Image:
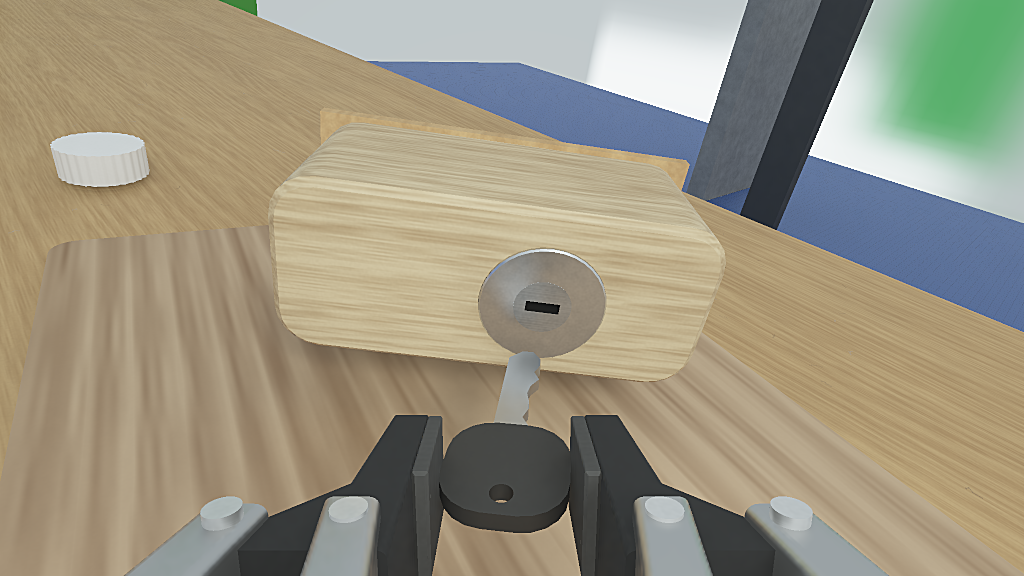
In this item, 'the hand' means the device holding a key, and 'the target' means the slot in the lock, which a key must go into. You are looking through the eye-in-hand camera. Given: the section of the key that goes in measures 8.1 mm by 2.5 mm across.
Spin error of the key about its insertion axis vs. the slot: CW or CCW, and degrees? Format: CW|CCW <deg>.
CCW 8

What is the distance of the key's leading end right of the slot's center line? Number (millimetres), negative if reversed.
-4

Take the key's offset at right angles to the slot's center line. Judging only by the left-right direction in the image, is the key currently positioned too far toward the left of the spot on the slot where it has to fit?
Yes

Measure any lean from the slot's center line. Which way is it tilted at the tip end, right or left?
right

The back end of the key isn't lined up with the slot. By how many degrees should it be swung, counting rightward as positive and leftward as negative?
+7°

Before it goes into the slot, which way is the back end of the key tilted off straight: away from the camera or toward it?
The back end is tilted 6° toward the camera.

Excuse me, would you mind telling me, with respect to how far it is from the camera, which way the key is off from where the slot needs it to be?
Too far from the camera

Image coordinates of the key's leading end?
(528, 356)

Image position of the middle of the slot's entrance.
(542, 307)

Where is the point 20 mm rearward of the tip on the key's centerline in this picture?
(518, 408)

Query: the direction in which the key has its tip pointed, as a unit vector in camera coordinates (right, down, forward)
[0.13, -0.42, 0.90]

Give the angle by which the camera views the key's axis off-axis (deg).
32

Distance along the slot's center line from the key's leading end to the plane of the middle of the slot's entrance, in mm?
9 mm

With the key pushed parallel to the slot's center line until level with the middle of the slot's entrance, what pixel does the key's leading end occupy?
(526, 335)
